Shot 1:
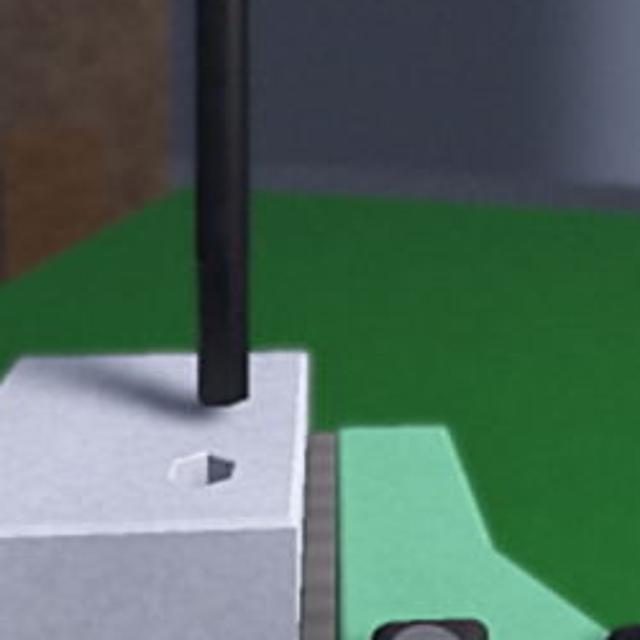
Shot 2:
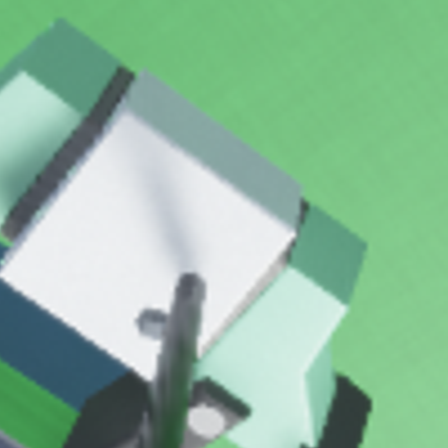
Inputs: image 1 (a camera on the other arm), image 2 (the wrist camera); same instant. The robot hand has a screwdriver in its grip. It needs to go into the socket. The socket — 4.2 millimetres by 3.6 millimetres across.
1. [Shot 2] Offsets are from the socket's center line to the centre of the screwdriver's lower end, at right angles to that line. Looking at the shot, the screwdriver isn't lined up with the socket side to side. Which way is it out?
Right

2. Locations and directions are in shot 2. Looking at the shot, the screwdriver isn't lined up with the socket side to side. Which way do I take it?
Left

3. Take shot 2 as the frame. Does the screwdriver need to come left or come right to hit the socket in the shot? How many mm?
Left, 2.9 mm

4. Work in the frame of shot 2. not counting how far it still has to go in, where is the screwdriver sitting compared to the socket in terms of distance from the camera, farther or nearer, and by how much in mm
nearer, 6.2 mm

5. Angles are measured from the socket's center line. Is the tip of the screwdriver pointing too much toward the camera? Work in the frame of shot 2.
No

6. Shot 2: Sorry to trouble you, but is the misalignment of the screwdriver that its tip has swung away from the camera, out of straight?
Yes

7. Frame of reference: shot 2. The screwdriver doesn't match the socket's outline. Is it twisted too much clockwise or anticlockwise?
anticlockwise

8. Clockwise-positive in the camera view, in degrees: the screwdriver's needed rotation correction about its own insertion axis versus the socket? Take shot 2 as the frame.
18°

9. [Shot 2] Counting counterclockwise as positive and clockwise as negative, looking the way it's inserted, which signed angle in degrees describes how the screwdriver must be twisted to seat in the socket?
-18°
